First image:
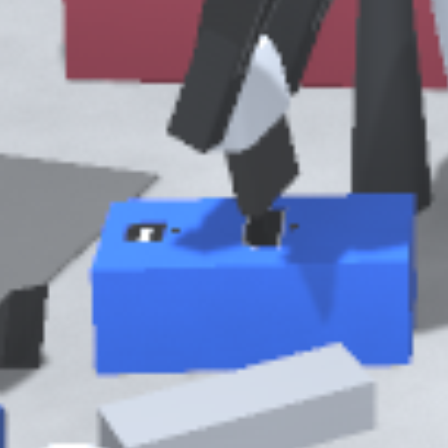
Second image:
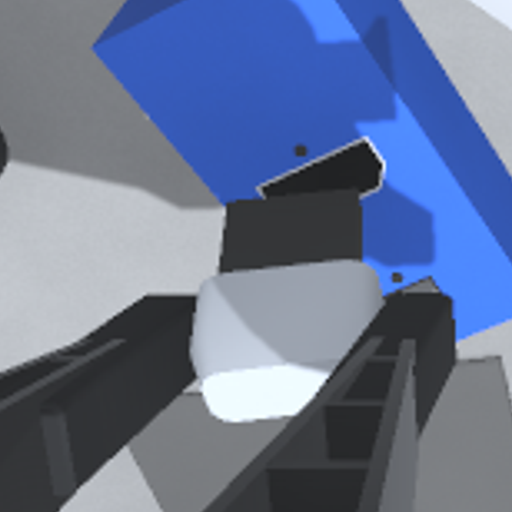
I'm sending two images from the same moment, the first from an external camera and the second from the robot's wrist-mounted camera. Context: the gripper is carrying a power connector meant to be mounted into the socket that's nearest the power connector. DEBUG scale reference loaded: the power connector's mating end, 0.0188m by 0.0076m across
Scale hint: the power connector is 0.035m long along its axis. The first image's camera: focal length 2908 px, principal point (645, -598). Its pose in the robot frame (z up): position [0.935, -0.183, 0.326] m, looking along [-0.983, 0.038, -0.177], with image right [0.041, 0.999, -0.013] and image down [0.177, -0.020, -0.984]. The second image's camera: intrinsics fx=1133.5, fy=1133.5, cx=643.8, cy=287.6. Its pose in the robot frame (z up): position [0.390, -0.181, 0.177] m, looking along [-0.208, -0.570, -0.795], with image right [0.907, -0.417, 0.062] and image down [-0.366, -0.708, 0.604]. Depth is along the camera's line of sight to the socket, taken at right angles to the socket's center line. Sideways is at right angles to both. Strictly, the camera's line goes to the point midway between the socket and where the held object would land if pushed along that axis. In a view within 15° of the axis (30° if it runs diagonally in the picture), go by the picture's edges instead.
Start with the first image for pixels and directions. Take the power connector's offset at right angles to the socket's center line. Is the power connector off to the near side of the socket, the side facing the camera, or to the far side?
far

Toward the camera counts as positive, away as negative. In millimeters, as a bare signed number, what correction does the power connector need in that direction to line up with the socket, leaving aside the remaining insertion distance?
3.4

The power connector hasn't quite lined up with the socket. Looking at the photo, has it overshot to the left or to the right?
It has overshot to the right.

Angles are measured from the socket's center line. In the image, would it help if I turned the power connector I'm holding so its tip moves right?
No

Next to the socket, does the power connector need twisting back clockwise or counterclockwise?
counterclockwise

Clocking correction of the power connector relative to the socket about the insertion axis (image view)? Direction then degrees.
CCW 24 deg
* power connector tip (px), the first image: (266, 195)
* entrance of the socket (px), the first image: (263, 228)
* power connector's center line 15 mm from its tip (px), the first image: (252, 136)
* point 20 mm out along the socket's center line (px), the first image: (260, 146)
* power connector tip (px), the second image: (298, 212)
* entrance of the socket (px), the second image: (326, 184)
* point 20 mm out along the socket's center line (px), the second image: (303, 259)
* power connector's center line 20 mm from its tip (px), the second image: (292, 308)
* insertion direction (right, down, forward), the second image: [-0.06, -0.60, 0.79]
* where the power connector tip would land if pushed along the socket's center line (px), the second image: (305, 189)
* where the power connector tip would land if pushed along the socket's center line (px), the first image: (267, 221)
